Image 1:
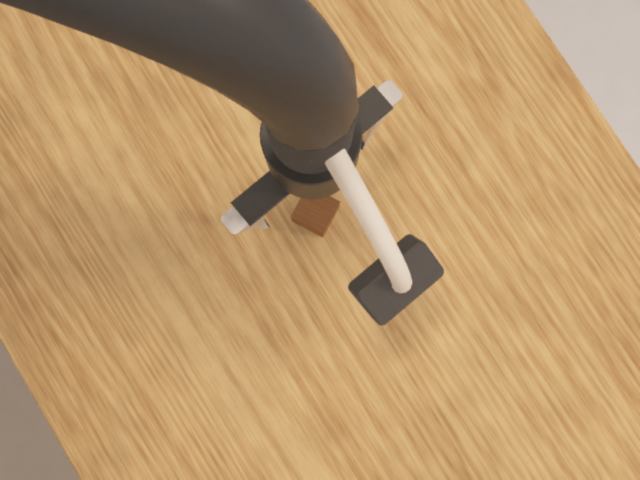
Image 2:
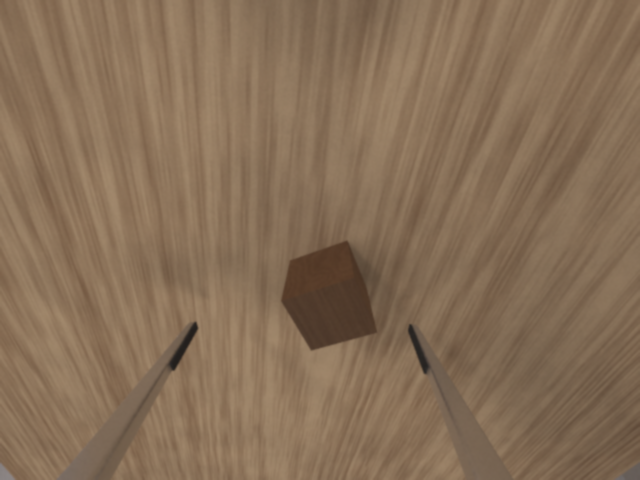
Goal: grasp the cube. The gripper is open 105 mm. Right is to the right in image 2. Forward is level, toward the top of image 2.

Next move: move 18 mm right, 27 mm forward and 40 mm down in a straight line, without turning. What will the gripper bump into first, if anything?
The table
